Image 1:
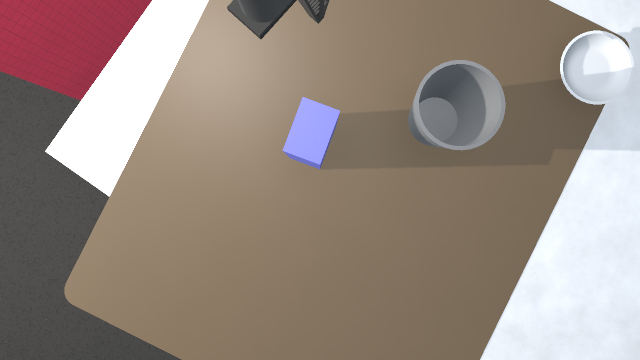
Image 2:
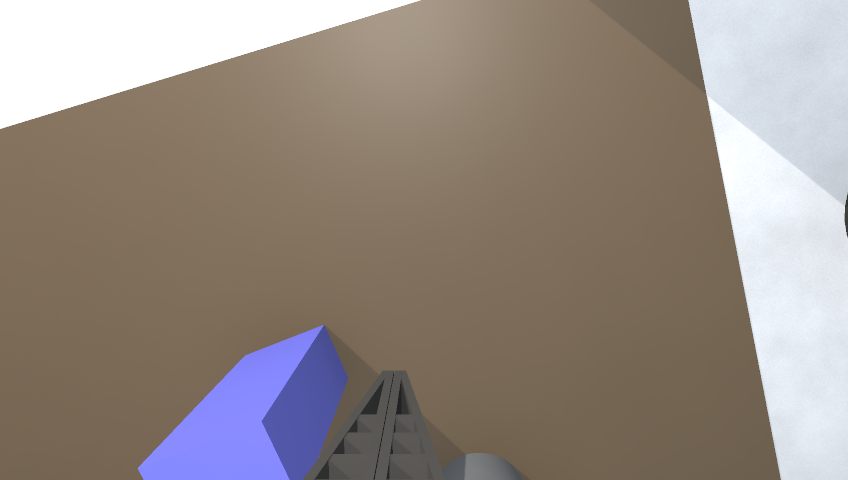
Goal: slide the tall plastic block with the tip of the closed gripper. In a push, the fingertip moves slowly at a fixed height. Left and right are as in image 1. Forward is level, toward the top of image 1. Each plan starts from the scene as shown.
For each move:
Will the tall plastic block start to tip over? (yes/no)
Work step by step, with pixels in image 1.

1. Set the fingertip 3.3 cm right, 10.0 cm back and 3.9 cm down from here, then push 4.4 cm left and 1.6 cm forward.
Center of mass: [312, 137]
Path: [355, 150] to [303, 131]
The push is 9.9 cm up, and the edge of the base is 1.7 cm past the center of mass.
Tipping takes table friction over about 0.2, and most tables have more.
Answer: yes

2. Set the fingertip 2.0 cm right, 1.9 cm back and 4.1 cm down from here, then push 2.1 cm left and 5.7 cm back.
Center of mass: [312, 137]
Path: [340, 56] to [314, 123]
The push is 9.7 cm up, and the edge of the base is 2.4 cm past the center of mass.
Tipping takes table friction over about 0.2, and most tables have more.
Answer: yes
